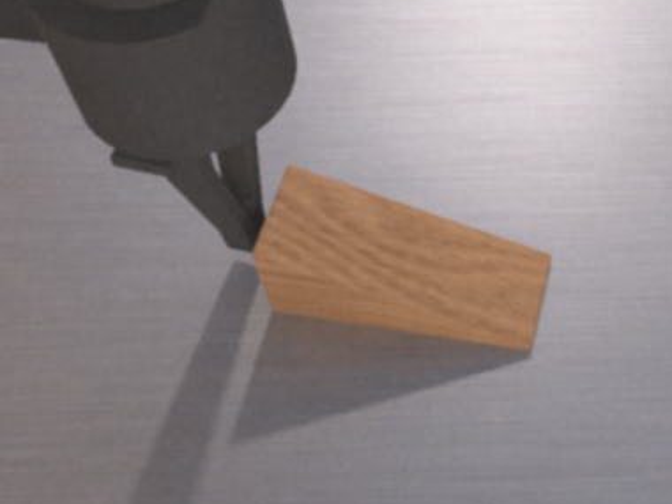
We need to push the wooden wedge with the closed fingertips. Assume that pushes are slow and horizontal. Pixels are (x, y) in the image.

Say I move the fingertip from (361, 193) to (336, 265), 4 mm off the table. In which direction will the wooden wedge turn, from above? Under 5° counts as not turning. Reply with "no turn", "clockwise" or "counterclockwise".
counterclockwise
